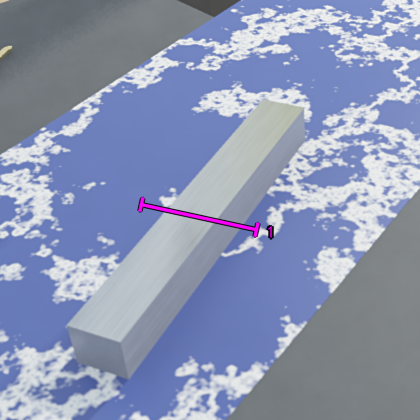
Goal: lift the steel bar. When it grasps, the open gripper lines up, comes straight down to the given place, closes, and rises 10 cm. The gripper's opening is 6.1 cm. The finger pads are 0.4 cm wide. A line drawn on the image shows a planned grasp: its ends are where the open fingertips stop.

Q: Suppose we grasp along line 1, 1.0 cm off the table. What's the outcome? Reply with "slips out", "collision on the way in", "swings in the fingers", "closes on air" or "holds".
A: holds
